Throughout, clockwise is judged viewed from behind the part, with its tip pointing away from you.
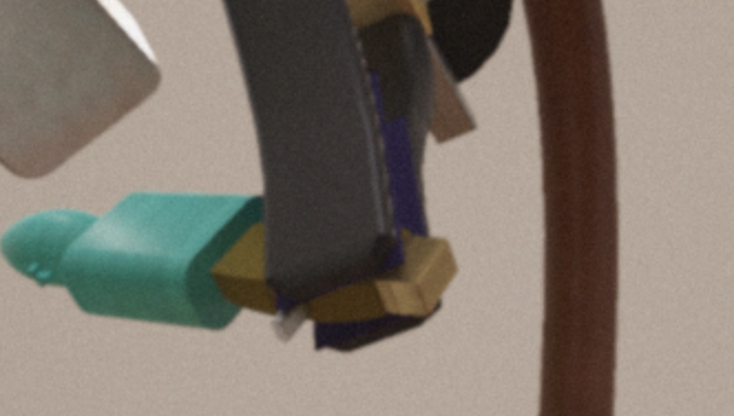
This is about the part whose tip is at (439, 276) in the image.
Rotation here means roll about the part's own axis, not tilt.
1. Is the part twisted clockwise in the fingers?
no
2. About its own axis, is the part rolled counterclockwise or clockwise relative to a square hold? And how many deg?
17.3° counterclockwise
